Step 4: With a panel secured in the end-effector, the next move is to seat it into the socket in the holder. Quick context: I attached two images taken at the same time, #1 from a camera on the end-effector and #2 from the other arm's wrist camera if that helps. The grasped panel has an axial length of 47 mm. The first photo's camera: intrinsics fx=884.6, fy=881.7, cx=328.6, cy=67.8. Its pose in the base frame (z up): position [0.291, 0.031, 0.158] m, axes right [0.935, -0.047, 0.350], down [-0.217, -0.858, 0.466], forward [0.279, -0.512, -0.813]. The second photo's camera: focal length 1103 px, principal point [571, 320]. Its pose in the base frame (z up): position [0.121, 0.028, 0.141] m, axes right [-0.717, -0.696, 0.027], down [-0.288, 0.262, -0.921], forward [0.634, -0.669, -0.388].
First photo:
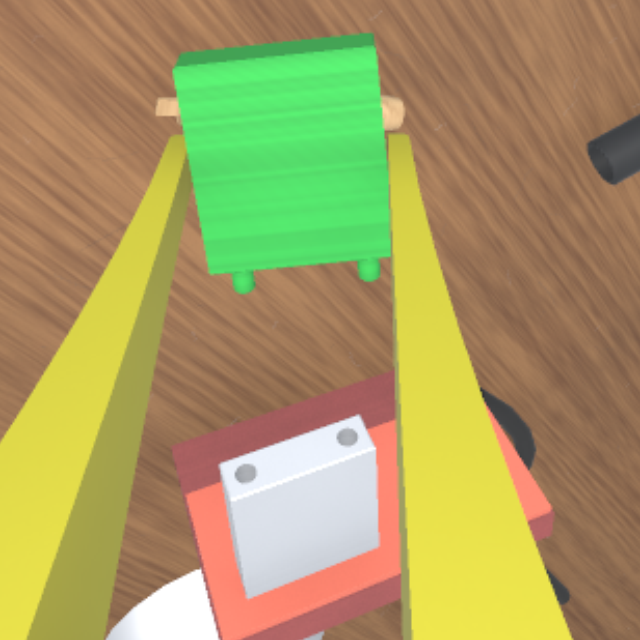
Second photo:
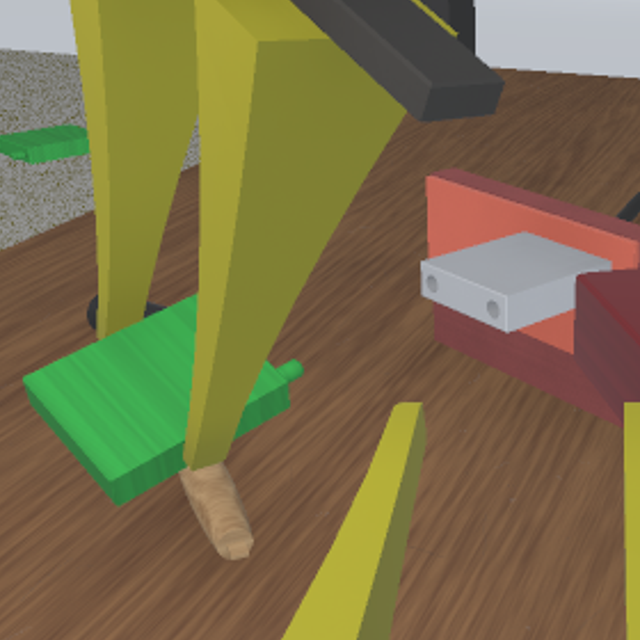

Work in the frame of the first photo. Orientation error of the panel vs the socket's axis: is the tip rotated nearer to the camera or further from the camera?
Nearer
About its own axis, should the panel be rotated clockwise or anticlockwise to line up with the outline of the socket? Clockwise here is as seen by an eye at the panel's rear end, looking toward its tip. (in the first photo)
Anticlockwise
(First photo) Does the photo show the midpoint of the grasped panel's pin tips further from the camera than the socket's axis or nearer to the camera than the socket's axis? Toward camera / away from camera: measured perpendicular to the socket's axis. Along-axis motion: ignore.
Nearer
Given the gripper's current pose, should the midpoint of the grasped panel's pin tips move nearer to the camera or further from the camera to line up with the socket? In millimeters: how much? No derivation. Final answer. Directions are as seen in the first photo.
Further, 1.9 mm
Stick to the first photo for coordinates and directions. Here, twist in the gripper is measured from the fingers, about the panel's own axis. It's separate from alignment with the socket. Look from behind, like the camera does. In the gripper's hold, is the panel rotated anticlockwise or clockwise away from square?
It's rotated anticlockwise by 2.4 degrees.
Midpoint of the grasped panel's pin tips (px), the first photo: [307, 283]
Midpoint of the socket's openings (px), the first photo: [297, 455]
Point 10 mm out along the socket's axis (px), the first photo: [294, 425]
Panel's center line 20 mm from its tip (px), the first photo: [294, 188]
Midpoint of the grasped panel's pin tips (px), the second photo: [267, 336]
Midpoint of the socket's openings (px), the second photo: [461, 296]
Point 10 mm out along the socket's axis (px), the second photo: [431, 306]
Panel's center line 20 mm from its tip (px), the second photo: [188, 378]
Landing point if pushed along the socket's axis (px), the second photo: [450, 279]
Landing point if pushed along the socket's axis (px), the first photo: [321, 460]
